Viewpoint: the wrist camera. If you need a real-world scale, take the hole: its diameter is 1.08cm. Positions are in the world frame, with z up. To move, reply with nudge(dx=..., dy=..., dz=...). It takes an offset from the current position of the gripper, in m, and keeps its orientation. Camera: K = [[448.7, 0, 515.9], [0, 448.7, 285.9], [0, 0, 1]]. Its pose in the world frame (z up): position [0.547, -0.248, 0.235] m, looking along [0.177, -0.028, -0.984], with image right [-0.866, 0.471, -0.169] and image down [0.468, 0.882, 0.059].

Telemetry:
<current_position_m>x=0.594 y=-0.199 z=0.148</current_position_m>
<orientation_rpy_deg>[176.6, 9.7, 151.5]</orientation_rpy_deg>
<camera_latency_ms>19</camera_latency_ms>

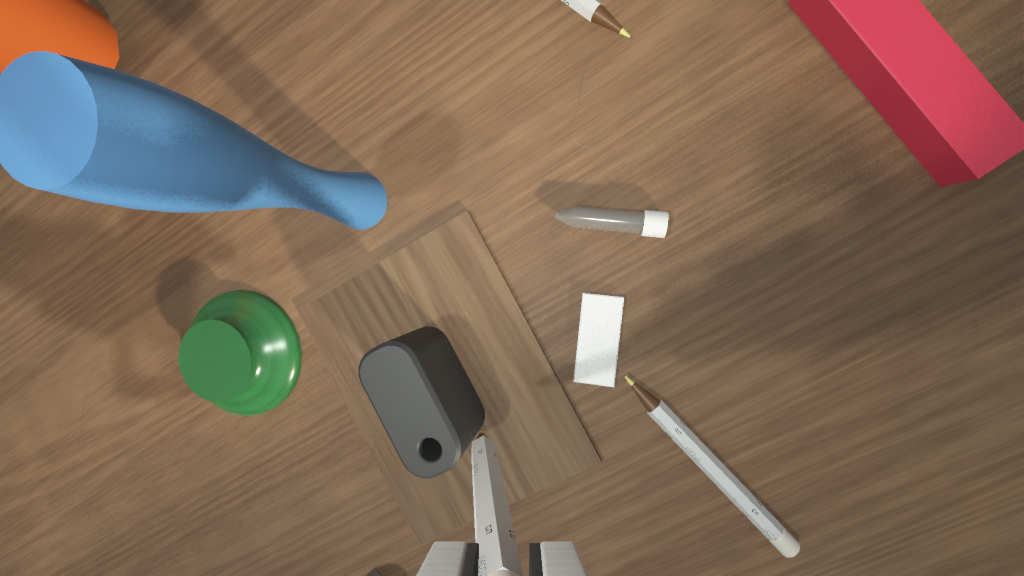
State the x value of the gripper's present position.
0.594 m

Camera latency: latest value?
19 ms
